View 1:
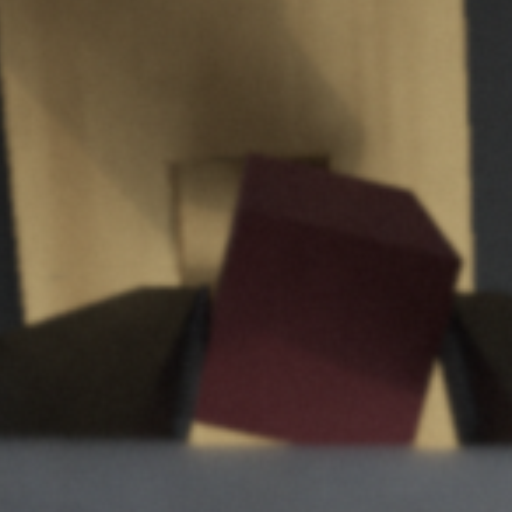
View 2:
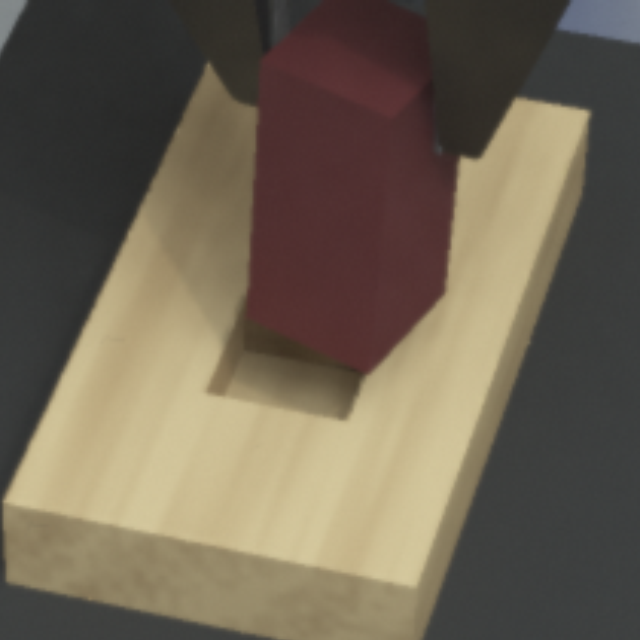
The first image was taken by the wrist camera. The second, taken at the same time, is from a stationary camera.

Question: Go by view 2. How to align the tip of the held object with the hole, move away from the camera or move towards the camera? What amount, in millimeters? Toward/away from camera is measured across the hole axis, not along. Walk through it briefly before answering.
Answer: Tip at (346, 305), hole at (294, 356)
Gap along the axis ≈ 9.6 mm
Pushed straight in, it lands at (344, 365)
Its miss has a component of 8.0 px towards the camera
Scale that way ≈ 5.61 px/mm
Offset = 8.0 / 5.61 = 1.4 mm
So: Away, 1.4 mm
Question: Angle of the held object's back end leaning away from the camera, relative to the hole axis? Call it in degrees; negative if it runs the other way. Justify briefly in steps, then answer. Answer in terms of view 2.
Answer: If it were straight, the held object would be seen about 49° from end-on
It's seen about 48° from end-on
Its back end leans 49 - 48 = 1° towards the camera, so its tip points away from the camera
So: -1
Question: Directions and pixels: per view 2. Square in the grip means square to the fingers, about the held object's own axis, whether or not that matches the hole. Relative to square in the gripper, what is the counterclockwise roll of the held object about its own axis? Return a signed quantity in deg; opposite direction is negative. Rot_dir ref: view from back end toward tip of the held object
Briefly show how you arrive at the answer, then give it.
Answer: Across its tip, its midline runs from (285, 277) to (407, 334)
Square in the fingers, that would run from (277, 287) to (414, 324)
So it's rolled about 13° clockwise
So: -13
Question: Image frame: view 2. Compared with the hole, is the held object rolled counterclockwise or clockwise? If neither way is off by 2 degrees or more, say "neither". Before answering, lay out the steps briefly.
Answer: Across its tip, its midline runs from (285, 277) to (407, 334)
Matched to the hole, that would run from (276, 290) to (416, 321)
So it's rolled about 17° clockwise
So: Clockwise
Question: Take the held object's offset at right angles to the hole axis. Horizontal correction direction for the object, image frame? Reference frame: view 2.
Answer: left
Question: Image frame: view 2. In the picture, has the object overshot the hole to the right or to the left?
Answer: It has overshot to the right.
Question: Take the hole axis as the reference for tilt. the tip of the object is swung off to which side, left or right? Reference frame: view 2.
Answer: left
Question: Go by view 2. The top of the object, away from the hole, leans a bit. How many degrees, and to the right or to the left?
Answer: 2° to the right
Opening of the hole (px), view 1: (254, 239)
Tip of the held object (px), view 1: (310, 250)
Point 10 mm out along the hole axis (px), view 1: (249, 255)
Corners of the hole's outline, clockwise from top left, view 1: (168, 164), (329, 156), (337, 312), (180, 320)
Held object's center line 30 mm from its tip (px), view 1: (322, 317)
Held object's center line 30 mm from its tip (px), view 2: (362, 108)
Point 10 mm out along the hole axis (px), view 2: (295, 294)
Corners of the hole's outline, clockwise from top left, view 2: (244, 297), (382, 323), (345, 418), (204, 390)
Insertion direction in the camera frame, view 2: [0.01, 0.67, 0.74]
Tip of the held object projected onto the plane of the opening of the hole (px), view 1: (310, 235)
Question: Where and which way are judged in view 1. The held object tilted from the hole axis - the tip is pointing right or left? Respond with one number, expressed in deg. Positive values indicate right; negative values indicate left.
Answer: -2
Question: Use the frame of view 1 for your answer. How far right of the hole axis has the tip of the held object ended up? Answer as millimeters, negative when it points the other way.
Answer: 6.2
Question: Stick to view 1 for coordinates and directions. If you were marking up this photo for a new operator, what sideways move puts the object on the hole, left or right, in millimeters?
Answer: Left, 6.2 mm
